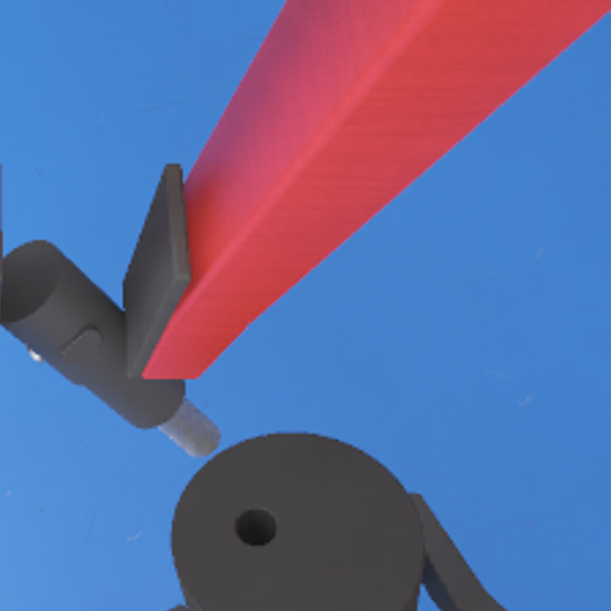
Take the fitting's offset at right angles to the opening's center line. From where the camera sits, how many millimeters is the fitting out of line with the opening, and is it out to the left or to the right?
6.6 mm, to the left
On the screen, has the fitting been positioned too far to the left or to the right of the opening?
It has been positioned too far to the left.
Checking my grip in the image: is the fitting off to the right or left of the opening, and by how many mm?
Left, 6.6 mm
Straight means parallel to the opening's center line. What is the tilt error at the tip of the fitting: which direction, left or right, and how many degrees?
Right, 22°
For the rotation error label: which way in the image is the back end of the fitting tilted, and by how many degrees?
Left, 22°
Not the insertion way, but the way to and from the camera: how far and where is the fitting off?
10.8 mm too far from the camera
